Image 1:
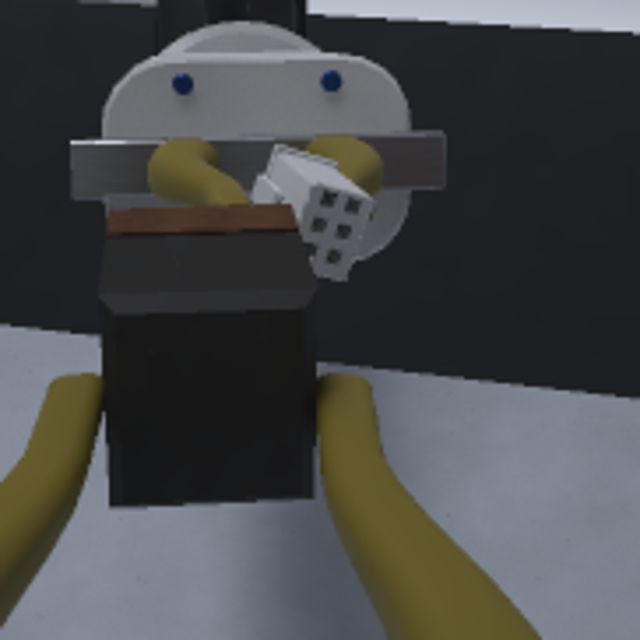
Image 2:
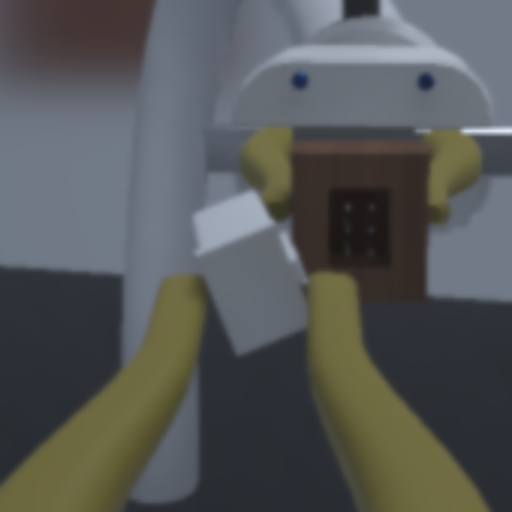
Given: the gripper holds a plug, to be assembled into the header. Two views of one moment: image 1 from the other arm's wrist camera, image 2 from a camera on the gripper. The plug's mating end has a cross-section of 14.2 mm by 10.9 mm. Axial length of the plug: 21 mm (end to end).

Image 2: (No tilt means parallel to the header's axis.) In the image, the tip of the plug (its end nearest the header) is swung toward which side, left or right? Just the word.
left

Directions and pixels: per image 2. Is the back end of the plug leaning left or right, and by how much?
Right, 10°

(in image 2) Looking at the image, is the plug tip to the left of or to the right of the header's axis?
left

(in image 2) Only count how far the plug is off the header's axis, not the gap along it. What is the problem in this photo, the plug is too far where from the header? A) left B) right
A

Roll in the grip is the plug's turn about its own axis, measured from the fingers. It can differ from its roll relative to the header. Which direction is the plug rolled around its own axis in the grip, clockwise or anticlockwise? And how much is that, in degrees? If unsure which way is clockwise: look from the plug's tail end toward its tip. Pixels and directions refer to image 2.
20° anticlockwise

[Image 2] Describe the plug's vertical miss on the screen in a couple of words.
Too far up

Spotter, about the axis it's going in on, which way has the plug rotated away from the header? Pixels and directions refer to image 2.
Counterclockwise

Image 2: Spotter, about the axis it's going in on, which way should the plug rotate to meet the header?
Clockwise

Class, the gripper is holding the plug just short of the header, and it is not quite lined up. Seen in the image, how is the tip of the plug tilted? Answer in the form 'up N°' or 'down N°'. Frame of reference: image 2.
up 3°

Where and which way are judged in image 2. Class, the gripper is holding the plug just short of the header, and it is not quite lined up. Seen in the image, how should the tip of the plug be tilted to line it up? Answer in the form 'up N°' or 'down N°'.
down 3°
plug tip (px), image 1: x=329, y=232
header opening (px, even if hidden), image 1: x=202, y=299
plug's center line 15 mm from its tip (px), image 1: x=301, y=206
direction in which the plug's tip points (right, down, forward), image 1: [0.26, 0.29, -0.92]
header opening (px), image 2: x=360, y=228
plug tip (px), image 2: x=238, y=242
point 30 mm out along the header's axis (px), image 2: x=371, y=279
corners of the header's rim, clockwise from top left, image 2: x=328, y=187, x=392, y=187, x=391, y=268, x=327, y=268
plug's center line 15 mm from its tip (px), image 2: x=250, y=274
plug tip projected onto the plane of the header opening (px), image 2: x=245, y=215
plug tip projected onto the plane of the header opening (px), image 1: x=347, y=278

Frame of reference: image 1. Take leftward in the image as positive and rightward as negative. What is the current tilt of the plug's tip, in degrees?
-11°

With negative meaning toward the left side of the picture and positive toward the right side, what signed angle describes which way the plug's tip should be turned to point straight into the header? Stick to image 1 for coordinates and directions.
-11°

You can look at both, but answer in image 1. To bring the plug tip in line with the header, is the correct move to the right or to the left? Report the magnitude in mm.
20.2 mm left

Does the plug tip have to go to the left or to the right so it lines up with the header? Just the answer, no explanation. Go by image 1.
left
